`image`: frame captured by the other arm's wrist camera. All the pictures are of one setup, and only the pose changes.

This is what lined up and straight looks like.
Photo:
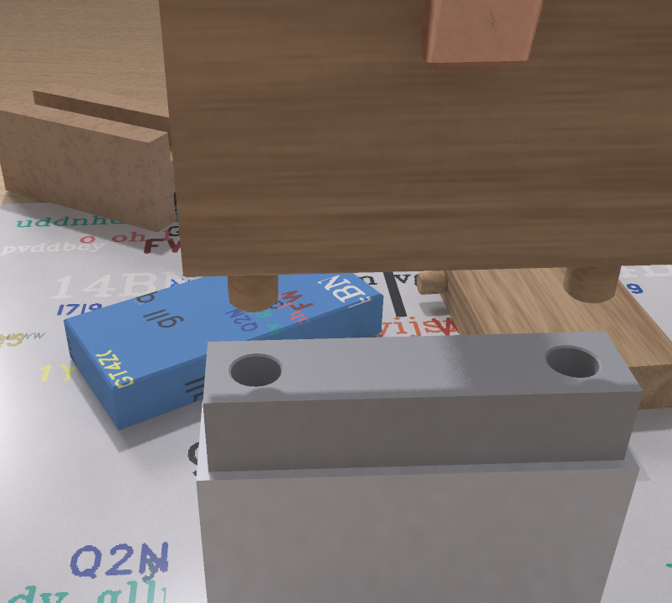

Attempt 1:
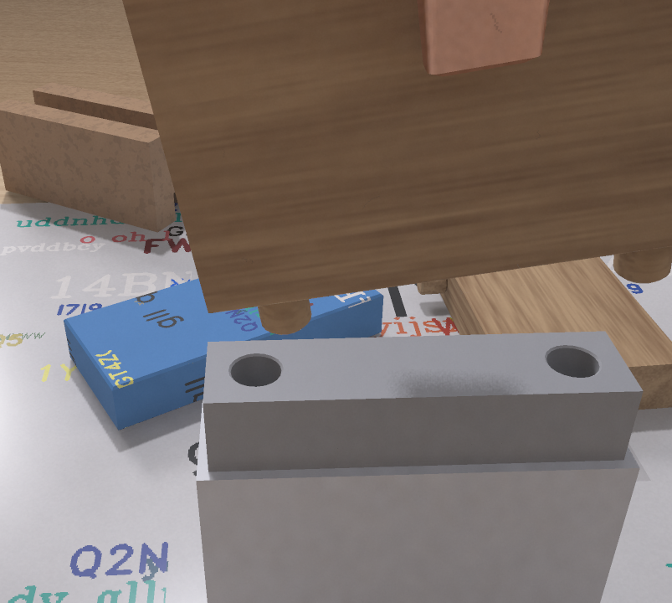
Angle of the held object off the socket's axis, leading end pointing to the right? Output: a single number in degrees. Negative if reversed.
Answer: +7
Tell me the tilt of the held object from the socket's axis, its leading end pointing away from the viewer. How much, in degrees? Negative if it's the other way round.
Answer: +6
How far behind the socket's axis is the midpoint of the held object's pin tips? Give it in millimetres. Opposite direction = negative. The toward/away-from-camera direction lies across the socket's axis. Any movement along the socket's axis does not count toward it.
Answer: -3.6
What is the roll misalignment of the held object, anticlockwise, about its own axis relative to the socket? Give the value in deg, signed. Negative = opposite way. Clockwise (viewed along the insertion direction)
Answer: -1
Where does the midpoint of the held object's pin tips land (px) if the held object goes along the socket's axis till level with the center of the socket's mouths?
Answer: x=450, y=384

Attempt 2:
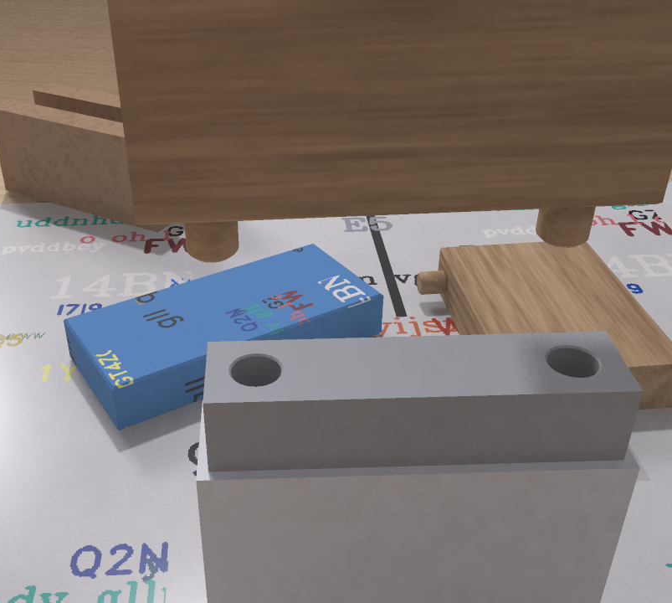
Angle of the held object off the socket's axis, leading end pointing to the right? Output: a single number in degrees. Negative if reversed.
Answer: 0
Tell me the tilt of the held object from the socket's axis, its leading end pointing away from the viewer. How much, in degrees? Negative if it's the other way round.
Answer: +2
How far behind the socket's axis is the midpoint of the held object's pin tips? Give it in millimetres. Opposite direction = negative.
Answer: -1.3
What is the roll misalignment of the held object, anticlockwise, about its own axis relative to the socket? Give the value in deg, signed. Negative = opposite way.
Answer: +2
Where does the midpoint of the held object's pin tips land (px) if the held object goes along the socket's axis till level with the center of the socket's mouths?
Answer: x=380, y=367

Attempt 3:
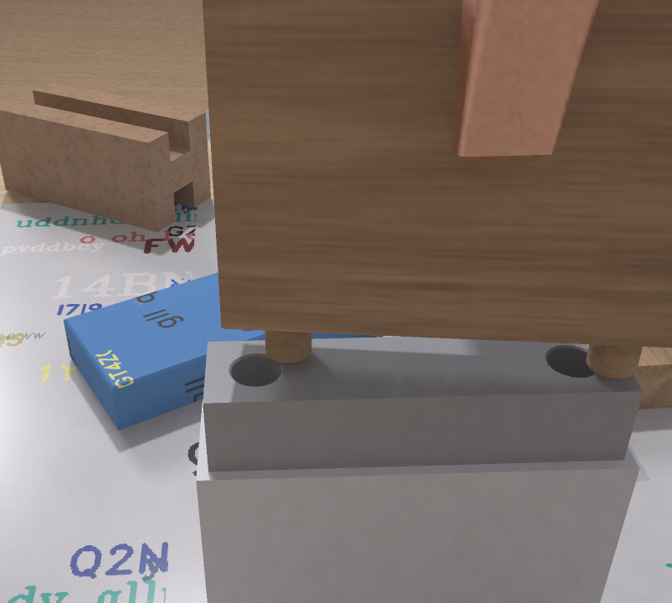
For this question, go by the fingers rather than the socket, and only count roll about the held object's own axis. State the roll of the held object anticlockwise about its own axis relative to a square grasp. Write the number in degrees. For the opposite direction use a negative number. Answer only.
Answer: -7
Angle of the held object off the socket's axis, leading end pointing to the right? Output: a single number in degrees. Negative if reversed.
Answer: 0
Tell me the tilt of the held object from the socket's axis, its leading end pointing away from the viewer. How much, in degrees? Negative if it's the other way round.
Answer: -2
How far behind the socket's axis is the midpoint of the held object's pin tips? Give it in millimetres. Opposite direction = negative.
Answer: +1.5
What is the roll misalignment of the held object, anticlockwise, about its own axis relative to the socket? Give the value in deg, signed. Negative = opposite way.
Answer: -7
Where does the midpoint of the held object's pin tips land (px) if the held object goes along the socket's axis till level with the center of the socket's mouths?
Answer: x=446, y=362

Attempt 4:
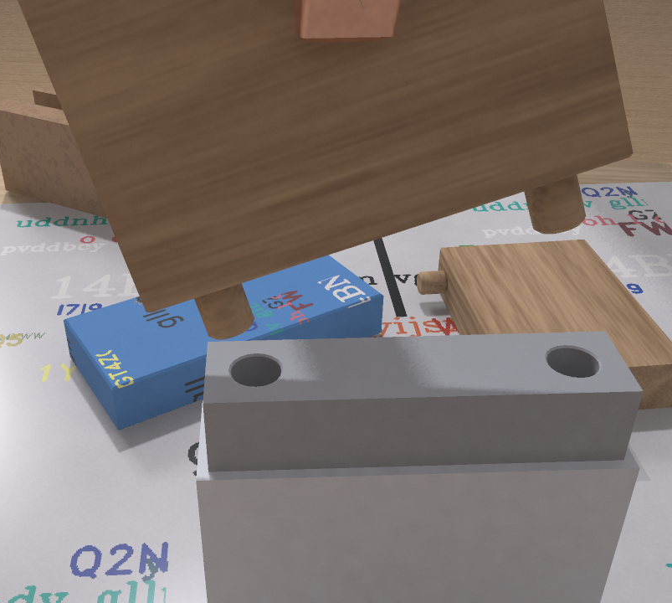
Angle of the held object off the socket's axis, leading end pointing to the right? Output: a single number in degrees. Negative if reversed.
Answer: +20
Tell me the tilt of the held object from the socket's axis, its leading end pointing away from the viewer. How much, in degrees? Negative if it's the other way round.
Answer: -10
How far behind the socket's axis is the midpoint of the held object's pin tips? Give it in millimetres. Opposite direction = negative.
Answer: -0.8
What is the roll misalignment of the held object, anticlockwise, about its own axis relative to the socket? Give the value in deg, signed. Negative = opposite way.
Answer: +1
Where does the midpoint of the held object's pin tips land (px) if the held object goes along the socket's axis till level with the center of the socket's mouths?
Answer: x=387, y=366

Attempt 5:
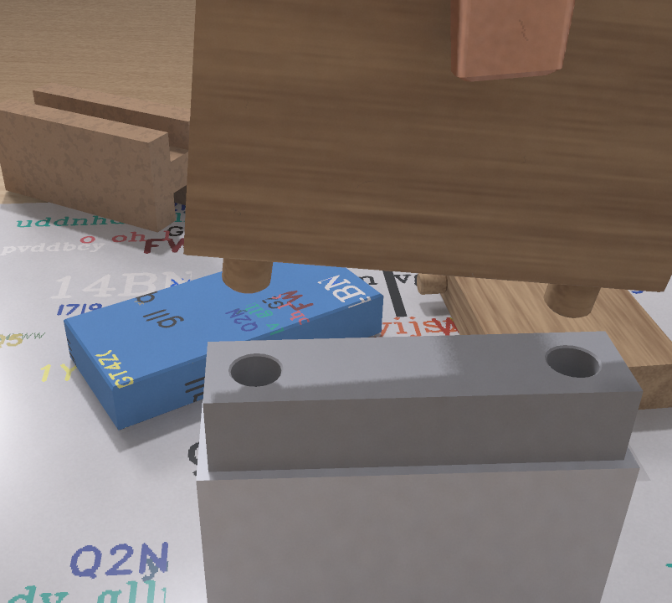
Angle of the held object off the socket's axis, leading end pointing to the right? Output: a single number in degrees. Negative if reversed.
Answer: -8
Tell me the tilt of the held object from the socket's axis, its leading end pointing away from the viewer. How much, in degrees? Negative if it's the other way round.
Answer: +3
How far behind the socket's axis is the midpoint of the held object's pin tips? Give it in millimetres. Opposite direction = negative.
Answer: +2.6
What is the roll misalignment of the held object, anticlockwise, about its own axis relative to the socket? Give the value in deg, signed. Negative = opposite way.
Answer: 0
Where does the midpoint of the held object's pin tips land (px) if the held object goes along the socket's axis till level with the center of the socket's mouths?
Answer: x=403, y=353
